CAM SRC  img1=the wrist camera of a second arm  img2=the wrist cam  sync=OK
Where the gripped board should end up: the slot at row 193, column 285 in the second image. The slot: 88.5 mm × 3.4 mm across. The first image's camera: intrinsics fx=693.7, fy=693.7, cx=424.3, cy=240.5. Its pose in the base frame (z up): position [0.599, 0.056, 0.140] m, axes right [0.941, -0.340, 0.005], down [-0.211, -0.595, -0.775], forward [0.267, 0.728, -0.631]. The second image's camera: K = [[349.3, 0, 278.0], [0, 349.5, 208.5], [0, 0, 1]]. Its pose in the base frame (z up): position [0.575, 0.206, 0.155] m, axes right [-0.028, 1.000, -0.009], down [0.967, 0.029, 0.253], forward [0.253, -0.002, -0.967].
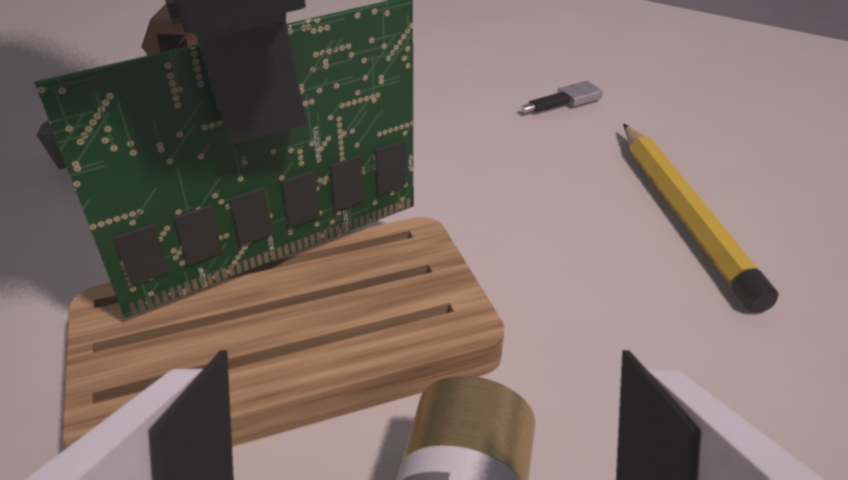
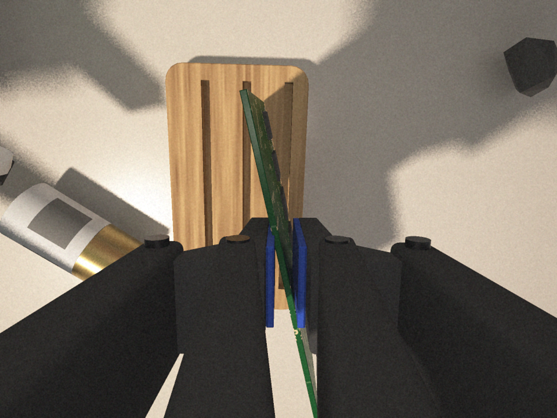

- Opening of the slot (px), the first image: (262, 267)
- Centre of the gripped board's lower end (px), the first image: (281, 255)
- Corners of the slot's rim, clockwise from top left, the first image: (95, 299), (408, 231), (412, 237), (95, 308)
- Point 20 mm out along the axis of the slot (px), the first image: (251, 209)
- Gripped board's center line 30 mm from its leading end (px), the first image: (267, 165)
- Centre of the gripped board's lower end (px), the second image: (284, 208)
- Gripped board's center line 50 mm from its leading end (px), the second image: (284, 253)
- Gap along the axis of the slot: 2.6 mm
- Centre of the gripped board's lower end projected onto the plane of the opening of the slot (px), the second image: (284, 207)
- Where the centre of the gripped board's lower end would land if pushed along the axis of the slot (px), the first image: (283, 262)
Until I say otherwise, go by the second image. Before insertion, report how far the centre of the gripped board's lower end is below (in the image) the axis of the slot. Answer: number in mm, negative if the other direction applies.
5.8
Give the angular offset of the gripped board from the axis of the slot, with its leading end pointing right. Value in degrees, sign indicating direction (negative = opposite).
0.4
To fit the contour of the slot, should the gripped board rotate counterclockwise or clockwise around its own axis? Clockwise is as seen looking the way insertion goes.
Clockwise
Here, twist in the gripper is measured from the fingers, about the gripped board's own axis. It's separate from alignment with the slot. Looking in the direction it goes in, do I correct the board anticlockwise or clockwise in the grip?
clockwise
